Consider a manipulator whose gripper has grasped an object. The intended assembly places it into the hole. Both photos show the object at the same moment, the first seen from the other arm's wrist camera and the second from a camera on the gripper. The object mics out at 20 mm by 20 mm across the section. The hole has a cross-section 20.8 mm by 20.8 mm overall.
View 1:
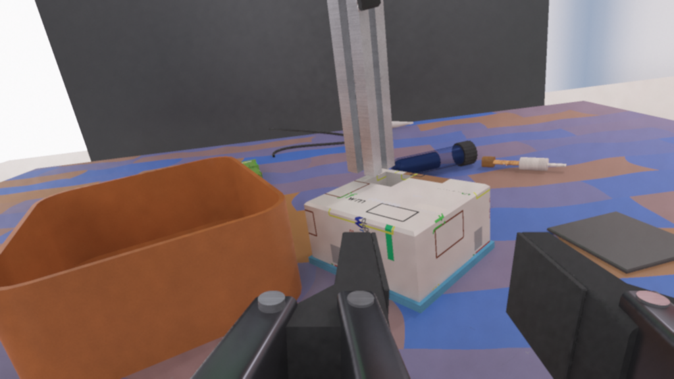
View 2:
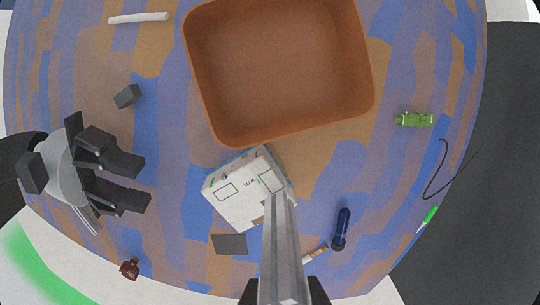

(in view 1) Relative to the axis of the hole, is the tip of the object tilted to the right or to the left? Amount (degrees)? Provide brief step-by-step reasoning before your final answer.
Tip at (371, 168)
50 mm back along its center line: (363, 83)
If it were straight, that would be at (362, 83)
The difference has a component of 0.9 px to the right
At about 1.81 px/mm, that's 0.9 / 1.81 = 0.5 mm
Its back end leans asin(0.5 / 50) = 1° that way, so its tip points to the left
So: 1° left
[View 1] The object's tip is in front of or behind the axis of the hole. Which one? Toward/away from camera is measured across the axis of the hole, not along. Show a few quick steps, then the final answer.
View 1: tip at (371, 168), hole at (388, 178)
View 2: tip at (279, 201), hole at (274, 204)
Let g be the gap along the axis, d the offset away from view 1's camera, and s the offset to the right in view 1
s ≈ -9.4 mm
In view 1 it looks 7.2 mm out along the axis: 0.95 g + 0.32 d + 0.01 s = 7.2
In view 2 it looks 5.4 mm across the axis (right is positive): 0.91 d - 0.41 s = 5.4
Solving: g = 7.1 mm, d = 1.7 mm
So: Behind
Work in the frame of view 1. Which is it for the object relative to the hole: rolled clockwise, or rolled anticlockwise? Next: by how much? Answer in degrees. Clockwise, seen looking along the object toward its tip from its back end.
3° anticlockwise
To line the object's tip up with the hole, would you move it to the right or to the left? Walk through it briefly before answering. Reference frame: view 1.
Tip at (371, 168), hole at (388, 178)
Gap along the axis ≈ 7.1 mm
Pushed straight in, it lands at (372, 179)
Its miss has a component of 15.7 px to the left
Scale that way ≈ 1.67 px/mm
Offset = 15.7 / 1.67 = 9.4 mm
So: Right
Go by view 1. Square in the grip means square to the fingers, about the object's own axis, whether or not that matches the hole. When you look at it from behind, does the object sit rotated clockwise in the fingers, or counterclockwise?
counterclockwise
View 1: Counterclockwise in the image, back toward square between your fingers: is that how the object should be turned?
No
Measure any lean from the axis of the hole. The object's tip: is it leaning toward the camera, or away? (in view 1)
away
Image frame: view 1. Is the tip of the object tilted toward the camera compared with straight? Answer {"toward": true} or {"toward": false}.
{"toward": false}
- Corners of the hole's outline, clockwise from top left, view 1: (363, 181), (385, 171), (412, 175), (391, 186)
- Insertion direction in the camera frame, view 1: [0.13, 0.93, 0.33]
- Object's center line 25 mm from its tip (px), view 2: (280, 217)
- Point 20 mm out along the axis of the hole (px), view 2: (275, 216)
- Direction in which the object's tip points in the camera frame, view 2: [0.03, -0.35, 0.94]
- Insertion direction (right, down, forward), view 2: [-0.05, -0.36, 0.93]
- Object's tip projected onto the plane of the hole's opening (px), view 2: (278, 197)
